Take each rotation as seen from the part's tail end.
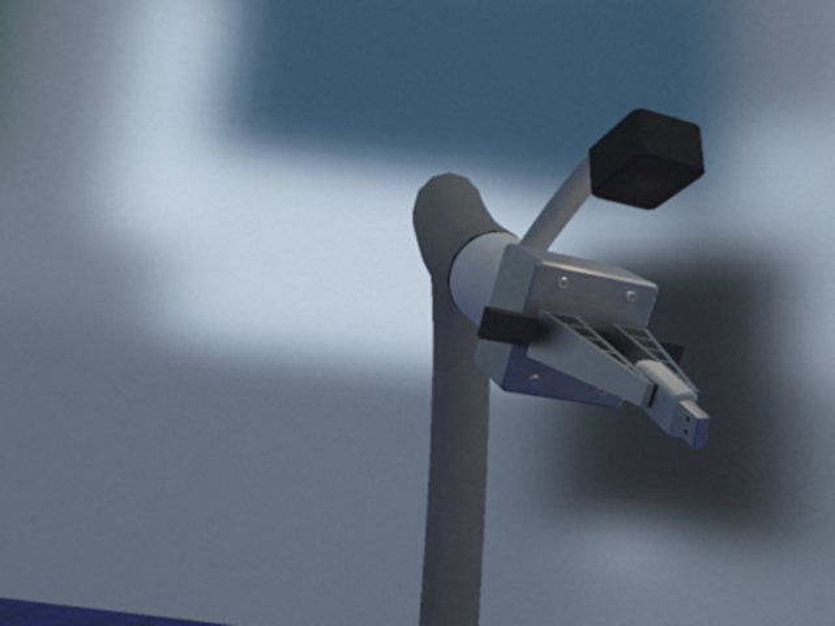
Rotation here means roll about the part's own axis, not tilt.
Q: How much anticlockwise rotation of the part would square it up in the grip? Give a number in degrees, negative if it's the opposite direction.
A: 16

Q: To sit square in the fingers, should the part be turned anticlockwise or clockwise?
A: anticlockwise
